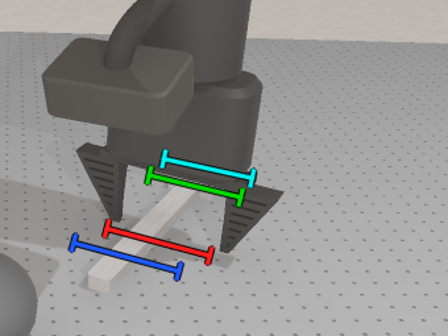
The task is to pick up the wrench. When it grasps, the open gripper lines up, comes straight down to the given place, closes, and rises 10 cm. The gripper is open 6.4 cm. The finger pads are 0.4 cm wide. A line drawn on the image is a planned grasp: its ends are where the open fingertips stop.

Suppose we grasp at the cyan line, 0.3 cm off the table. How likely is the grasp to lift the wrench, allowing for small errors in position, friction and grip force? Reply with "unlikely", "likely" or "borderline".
unlikely
